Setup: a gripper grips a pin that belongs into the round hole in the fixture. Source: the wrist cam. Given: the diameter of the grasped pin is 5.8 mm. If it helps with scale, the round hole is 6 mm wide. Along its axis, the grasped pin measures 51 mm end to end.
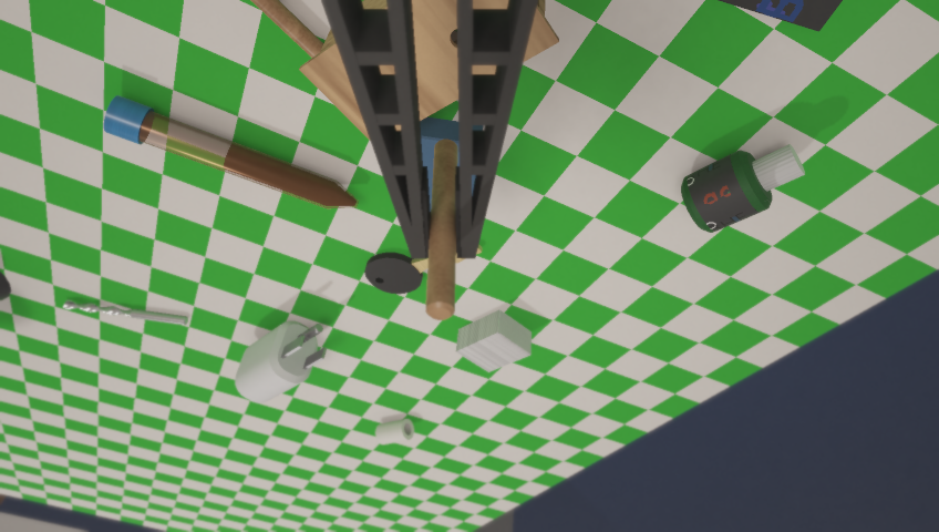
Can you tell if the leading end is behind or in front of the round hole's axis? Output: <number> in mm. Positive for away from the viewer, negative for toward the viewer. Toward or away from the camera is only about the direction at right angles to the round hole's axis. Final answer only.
11.6
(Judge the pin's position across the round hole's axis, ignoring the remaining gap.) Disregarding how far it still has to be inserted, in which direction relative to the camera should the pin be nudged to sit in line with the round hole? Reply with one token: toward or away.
toward
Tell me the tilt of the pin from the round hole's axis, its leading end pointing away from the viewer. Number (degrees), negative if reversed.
1
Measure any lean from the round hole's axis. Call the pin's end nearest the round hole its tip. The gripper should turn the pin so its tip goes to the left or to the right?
So the tip goes to the right.
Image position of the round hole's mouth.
(461,38)
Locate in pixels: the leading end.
(446,146)
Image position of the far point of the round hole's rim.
(459,48)
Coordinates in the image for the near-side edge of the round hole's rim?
(463,28)
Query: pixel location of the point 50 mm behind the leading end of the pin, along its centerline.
(440,311)
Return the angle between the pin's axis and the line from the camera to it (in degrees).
40 deg
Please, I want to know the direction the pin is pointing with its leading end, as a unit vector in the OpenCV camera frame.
[0.00, -0.77, 0.64]
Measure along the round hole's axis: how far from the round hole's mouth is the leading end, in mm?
29.6 mm
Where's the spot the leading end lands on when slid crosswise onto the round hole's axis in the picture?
(447,107)
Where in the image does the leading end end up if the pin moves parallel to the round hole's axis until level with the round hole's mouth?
(459,77)
